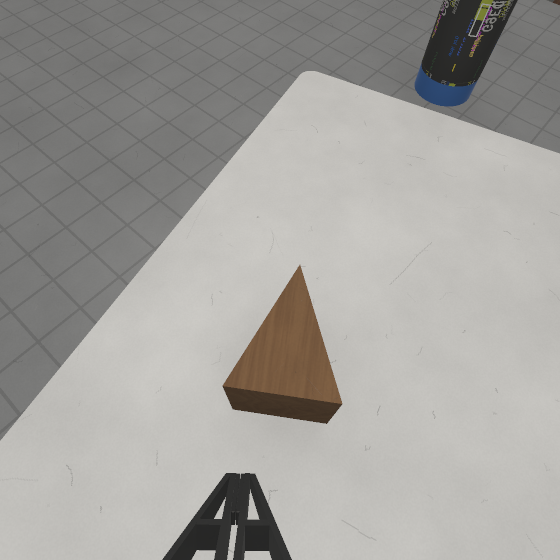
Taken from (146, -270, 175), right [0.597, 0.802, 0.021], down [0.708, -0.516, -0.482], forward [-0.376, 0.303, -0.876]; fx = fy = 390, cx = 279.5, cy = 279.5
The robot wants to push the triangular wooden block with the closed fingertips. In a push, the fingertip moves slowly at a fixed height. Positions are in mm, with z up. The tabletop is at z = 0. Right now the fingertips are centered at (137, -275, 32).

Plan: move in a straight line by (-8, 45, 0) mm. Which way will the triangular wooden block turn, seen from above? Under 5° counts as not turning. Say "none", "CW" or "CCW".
CCW

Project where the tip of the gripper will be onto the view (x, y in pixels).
(330, 378)

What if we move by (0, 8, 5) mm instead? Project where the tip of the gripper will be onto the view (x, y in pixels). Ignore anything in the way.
(259, 463)

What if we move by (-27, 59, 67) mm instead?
(358, 213)
